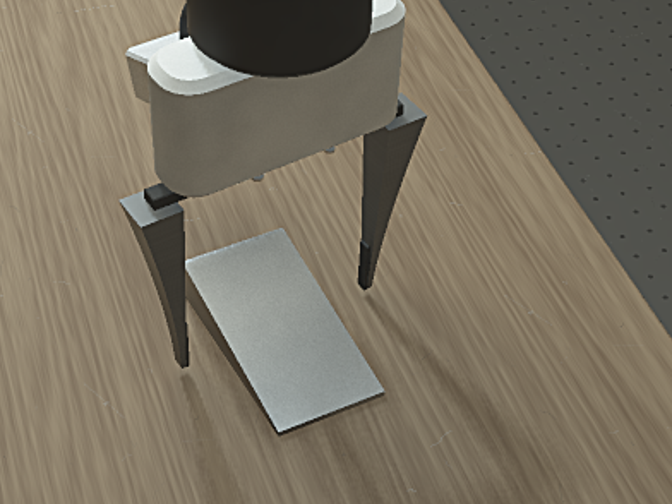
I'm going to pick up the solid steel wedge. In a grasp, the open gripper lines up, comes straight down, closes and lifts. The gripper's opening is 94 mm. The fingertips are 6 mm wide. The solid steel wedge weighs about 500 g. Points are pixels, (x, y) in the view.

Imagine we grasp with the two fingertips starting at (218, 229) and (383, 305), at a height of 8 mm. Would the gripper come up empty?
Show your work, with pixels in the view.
Way in: clear.
The fingers overlap it by 13 mm from their tips.
They meet a corner or a slope.
That's too steep for friction to hold.
Answer: Yes
